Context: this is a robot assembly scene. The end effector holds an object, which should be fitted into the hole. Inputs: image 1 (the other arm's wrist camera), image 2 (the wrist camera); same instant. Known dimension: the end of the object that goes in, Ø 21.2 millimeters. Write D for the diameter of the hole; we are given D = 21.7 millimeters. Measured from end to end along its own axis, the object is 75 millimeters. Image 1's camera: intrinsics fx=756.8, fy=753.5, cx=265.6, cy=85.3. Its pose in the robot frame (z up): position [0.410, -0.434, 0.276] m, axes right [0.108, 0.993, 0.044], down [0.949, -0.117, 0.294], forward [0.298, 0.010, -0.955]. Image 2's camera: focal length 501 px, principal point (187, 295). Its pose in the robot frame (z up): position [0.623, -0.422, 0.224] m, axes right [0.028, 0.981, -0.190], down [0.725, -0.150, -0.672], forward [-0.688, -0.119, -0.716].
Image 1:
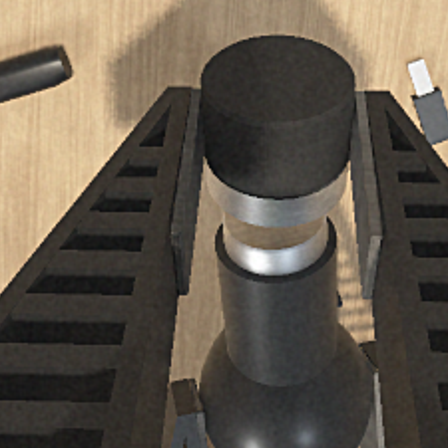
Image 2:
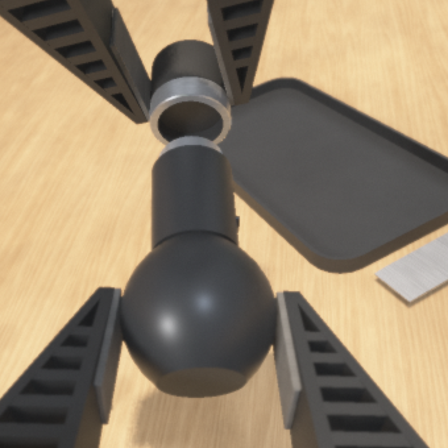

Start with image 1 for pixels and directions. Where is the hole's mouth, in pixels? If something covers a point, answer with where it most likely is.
(276, 176)

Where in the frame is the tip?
(274, 214)

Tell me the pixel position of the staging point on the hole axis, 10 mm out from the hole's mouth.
(276, 212)

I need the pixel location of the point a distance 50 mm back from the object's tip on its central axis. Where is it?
(284, 375)

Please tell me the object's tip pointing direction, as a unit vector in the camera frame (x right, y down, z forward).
[-0.05, -0.85, -0.52]

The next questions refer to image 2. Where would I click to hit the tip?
(190, 160)

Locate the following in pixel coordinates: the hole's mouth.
(190, 125)

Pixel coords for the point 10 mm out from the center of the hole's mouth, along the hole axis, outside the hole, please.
(190, 150)

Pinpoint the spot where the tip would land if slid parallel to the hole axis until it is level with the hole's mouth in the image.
(190, 129)

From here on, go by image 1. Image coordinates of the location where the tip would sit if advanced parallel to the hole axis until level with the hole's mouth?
(274, 170)

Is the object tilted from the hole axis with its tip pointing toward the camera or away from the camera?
Away

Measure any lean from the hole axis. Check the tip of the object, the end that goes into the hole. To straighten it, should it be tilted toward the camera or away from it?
Toward the camera

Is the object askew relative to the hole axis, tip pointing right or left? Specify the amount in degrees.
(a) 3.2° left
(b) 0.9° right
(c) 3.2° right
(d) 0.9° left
a

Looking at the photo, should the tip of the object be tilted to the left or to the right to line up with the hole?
To the right.
